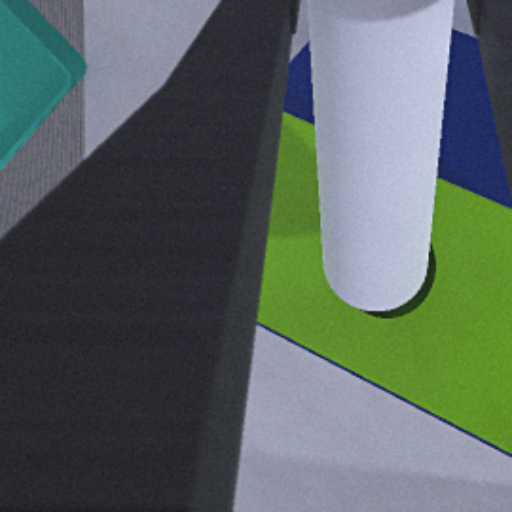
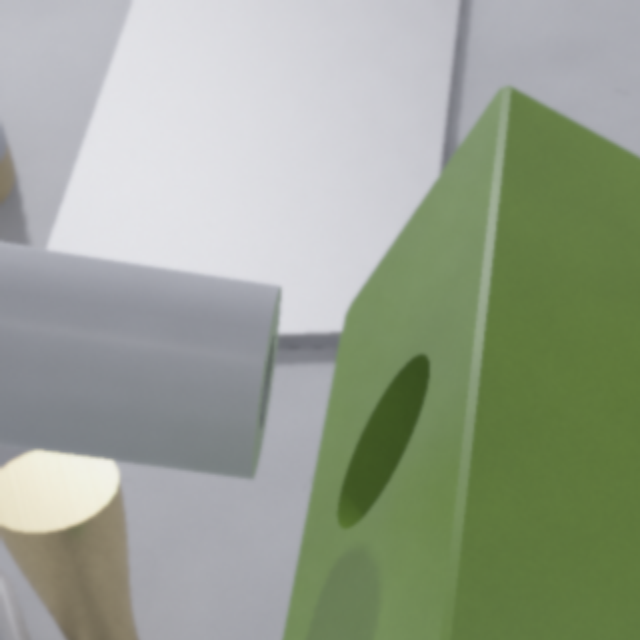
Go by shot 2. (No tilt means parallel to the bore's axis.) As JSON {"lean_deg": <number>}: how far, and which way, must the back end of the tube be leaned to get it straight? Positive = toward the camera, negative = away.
{"lean_deg": 13.6}
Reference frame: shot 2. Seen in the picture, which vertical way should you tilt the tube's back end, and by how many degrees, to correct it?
Up, 16.7°
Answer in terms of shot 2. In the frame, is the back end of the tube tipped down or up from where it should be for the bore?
down
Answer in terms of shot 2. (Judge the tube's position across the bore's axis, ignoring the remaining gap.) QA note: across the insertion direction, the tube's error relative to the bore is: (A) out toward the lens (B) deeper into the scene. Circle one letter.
A
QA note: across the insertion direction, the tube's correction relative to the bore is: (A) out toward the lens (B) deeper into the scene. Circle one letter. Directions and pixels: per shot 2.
B
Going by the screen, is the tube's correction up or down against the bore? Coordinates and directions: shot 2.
The correction is down on the screen.
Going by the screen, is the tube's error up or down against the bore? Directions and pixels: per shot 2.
The error is up on the screen.
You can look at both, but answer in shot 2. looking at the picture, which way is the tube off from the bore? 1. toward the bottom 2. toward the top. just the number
2
